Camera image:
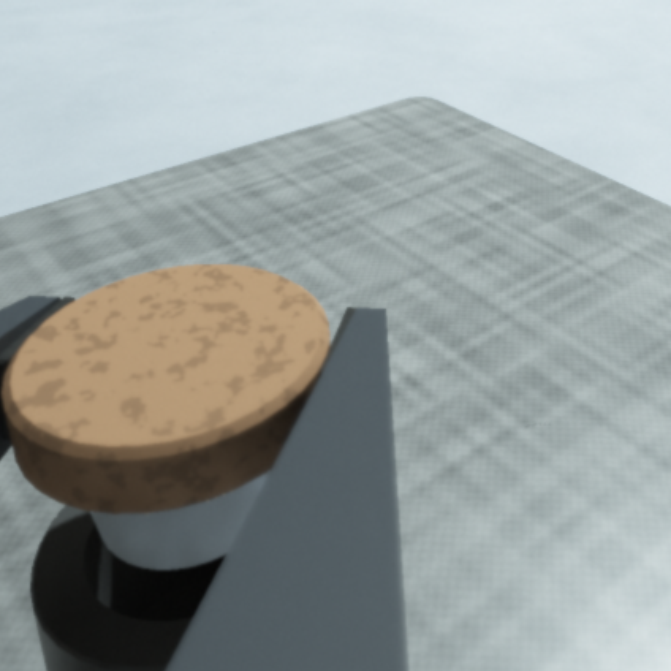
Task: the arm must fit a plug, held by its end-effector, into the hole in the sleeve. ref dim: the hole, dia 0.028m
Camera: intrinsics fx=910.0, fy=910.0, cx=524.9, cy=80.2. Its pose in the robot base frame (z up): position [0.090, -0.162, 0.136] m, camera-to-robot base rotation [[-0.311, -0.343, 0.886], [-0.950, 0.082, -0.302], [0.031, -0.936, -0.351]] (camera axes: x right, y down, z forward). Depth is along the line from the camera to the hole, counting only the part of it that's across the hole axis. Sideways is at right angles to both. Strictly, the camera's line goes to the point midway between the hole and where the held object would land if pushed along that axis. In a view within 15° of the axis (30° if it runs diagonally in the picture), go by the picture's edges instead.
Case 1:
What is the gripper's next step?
It's lined up and straight, so push it straight in.

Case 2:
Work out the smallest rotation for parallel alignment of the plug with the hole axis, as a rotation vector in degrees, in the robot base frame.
[0, 0, 0]

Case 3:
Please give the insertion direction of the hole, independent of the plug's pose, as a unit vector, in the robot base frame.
[0.00, 0.00, -1.00]

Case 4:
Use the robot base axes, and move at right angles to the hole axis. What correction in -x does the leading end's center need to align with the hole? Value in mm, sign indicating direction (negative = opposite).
0

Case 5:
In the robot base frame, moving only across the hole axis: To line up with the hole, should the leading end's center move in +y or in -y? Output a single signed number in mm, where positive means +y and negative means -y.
0
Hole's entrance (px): (195, 529)
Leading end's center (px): (193, 496)
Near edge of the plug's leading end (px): (202, 563)
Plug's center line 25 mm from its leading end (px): (174, 341)
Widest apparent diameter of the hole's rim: 227 px
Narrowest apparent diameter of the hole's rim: 151 px
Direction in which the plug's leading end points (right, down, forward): [-0.03, 0.94, 0.35]
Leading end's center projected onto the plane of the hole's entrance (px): (197, 529)
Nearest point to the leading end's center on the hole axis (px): (191, 496)
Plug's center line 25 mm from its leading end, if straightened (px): (174, 341)
